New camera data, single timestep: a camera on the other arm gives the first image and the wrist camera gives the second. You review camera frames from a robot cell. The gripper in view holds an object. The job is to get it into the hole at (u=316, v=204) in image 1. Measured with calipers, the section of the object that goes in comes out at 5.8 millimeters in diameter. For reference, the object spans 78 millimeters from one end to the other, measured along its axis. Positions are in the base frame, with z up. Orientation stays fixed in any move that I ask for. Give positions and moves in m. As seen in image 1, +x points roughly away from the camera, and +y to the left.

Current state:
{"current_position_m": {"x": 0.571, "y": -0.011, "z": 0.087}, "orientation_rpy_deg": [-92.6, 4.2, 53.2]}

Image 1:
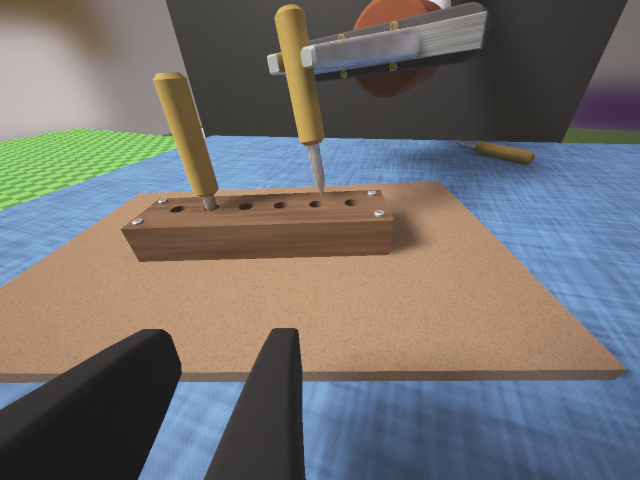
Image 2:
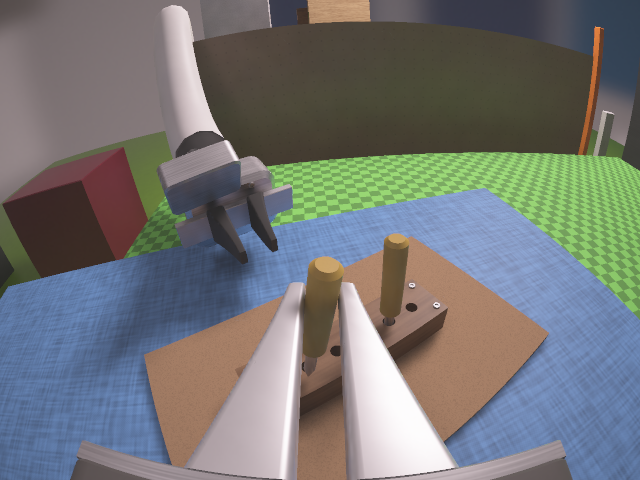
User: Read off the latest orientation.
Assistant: [-92.6, 4.2, 53.2]
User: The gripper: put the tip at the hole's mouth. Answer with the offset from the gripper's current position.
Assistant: {"x": -0.006, "y": 0.004, "z": -0.001}
